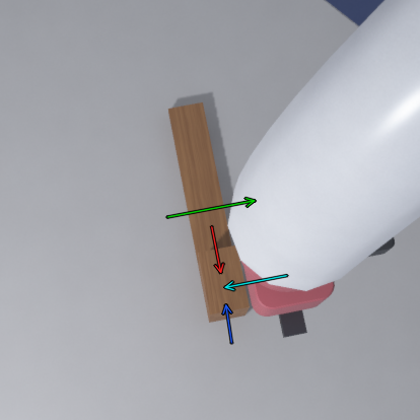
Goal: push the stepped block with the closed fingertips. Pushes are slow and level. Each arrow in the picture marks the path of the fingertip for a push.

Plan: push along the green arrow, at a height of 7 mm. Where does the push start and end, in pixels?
From (167, 217) to (254, 200)

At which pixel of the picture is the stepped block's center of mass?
(214, 249)

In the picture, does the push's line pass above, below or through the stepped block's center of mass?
Above it

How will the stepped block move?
It slides, and turns clockwise by about 45° (seen from above).
